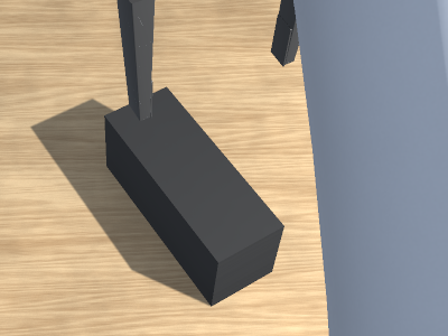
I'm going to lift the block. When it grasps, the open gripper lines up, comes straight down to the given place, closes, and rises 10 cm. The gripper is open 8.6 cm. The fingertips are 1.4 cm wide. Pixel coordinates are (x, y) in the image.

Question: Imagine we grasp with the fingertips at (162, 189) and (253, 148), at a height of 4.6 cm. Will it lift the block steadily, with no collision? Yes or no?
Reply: No
